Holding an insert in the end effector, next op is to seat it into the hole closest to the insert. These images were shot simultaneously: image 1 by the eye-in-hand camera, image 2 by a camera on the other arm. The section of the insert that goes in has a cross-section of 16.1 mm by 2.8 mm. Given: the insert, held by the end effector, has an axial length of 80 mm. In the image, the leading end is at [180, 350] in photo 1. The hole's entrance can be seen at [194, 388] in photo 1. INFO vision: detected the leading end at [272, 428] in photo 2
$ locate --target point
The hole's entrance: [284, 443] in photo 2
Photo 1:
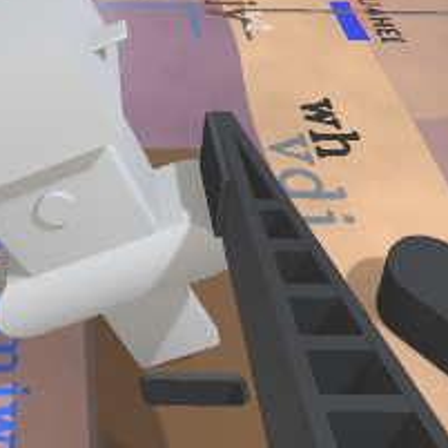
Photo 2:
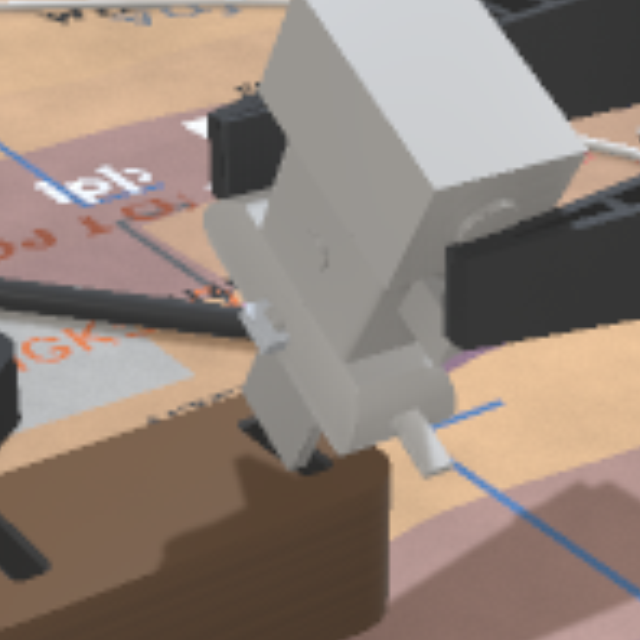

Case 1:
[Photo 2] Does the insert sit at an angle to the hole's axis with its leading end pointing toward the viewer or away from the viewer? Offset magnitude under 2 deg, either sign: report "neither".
Away
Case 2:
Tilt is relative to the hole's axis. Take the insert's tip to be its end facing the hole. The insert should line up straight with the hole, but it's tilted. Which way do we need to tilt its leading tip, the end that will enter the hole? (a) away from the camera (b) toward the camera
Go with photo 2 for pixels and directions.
b
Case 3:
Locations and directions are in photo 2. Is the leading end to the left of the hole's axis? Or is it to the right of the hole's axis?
Left
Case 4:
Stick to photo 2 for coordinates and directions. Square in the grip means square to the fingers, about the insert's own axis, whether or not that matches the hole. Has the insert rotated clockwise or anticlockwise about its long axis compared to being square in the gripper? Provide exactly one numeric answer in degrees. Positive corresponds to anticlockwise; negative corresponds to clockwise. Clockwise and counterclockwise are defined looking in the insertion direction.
-2
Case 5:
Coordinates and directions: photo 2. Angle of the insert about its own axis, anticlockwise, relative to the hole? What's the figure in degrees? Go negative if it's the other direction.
-2
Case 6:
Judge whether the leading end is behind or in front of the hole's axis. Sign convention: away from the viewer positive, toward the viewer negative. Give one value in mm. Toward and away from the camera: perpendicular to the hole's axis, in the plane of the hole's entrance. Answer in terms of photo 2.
-4.4
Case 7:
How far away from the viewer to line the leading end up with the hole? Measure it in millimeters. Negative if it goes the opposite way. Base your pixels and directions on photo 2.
4.4
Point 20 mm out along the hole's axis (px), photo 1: [205, 315]
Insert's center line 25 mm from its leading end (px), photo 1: [122, 266]
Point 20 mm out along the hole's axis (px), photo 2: [283, 330]
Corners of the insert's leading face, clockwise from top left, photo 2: [241, 392], [256, 387], [302, 466], [288, 471]
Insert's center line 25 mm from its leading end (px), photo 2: [317, 332]
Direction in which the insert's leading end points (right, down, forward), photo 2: [-0.28, 0.58, 0.77]
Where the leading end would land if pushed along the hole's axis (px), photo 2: [272, 458]
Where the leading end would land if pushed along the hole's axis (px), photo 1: [178, 369]
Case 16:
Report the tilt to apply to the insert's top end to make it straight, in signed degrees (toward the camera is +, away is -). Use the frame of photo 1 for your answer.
-8°
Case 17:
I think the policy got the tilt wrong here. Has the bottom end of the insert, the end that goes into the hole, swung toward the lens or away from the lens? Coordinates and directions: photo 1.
away
